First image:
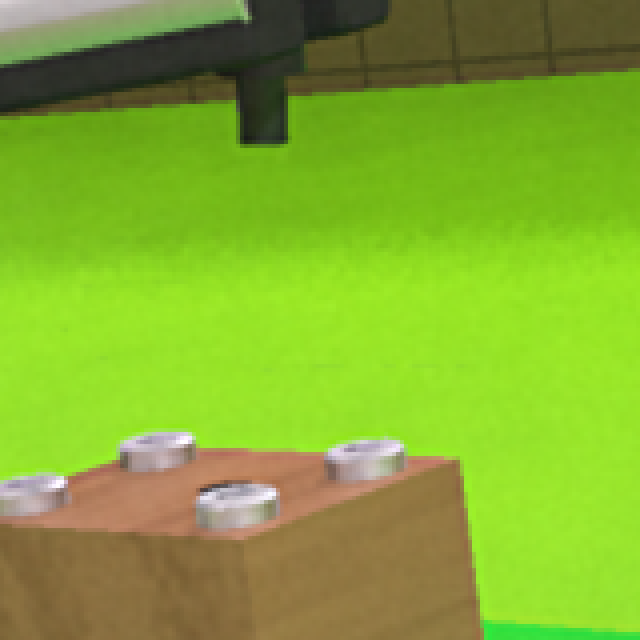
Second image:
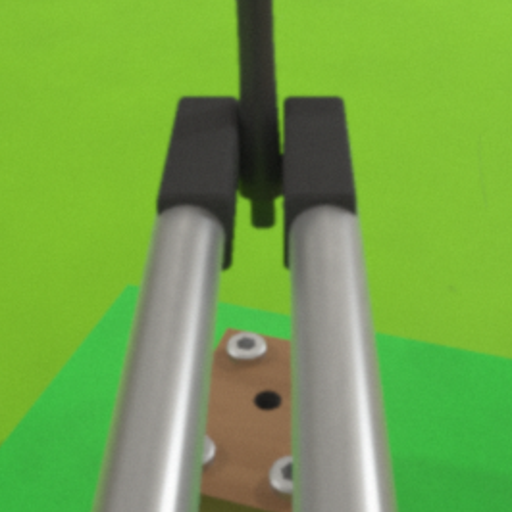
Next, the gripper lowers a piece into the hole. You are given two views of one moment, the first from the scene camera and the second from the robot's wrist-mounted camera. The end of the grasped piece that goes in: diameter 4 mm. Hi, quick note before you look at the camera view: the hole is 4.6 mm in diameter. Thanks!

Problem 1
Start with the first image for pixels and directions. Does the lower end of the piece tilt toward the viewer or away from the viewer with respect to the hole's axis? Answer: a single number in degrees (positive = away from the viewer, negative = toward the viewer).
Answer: 1
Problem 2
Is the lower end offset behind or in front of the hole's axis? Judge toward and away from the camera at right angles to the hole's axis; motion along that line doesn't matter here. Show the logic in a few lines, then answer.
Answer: The first image: lower end at (263, 143), hole at (225, 487)
The second image: lower end at (263, 224), hole at (267, 400)
Let g be the gap along the axis, d the offset away from the first image's camera, and s the offset to the right in the first image
s ≈ 7.2 mm
In the first image it looks 26.4 mm out along the axis: 0.98 g + 0.2 d = 26.4
In the second image it looks -0.5 mm across the axis (right is positive): -0.9 d - 0.44 s = -0.5
Solving: g = 27.5 mm, d = -3.0 mm
So: In front
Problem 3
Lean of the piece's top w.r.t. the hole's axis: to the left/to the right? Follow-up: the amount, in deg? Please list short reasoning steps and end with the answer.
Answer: Lower end at (263, 143)
10 mm back along its center line: (258, 14)
If it were straight, that would be at (245, 15)
The difference has a component of 13.0 px to the right
At about 12.76 px/mm, that's 13.0 / 12.76 = 1.0 mm
Its top leans asin(1.0 / 10) = 6° that way, so its lower end points to the left
So: Right, 6°
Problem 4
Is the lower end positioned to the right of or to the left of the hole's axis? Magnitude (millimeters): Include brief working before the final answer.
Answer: Lower end at (263, 143), hole at (225, 487)
Gap along the axis ≈ 27.5 mm
Pushed straight in, it lands at (313, 482)
Its miss has a component of 87.8 px to the right
Scale that way ≈ 12.2 px/mm
Offset = 87.8 / 12.2 = 7.2 mm
So: Right, 7.2 mm
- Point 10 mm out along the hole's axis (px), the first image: (206, 368)
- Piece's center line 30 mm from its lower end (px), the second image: (256, 39)
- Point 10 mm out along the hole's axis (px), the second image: (267, 348)
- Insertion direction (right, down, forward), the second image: [0.00, 0.94, 0.34]
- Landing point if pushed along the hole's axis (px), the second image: (264, 367)
